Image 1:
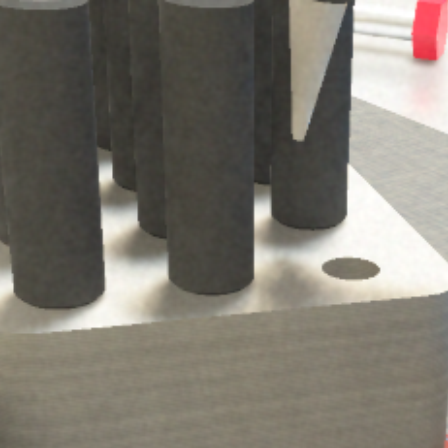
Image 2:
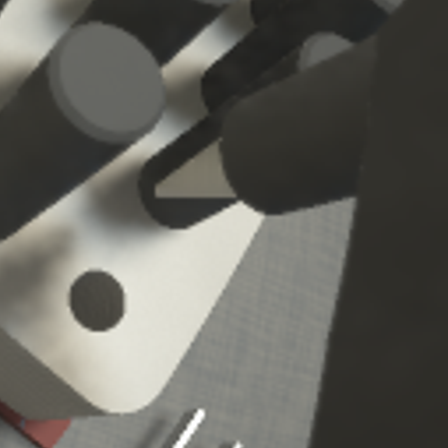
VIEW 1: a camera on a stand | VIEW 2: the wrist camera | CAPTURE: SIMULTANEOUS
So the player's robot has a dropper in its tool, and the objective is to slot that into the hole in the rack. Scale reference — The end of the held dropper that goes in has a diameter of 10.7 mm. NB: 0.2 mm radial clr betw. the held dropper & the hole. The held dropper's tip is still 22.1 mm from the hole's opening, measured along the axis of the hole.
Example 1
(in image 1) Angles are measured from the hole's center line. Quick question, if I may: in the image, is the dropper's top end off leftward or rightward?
It is off 7° rightward.

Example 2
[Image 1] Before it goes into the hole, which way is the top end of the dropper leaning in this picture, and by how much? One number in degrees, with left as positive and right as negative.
-7°

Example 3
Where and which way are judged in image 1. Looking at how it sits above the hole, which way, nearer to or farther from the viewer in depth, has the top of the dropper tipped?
Toward the viewer

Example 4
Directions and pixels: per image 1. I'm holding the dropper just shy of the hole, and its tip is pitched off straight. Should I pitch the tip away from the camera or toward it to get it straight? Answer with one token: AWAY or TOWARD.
TOWARD

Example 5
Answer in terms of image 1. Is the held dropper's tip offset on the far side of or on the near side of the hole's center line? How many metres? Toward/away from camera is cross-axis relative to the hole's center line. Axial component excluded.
Far side, 0.0083 m
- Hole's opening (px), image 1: (351, 268)
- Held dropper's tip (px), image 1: (298, 138)
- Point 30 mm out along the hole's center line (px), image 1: (357, 112)
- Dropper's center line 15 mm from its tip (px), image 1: (309, 59)
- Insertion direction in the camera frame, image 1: [-0.08, 0.86, 0.51]
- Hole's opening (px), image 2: (97, 300)
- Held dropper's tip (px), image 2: (160, 190)
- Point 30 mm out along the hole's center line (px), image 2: (186, 263)
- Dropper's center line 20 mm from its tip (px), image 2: (231, 166)
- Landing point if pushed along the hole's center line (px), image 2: (100, 227)
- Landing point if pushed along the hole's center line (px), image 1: (296, 249)
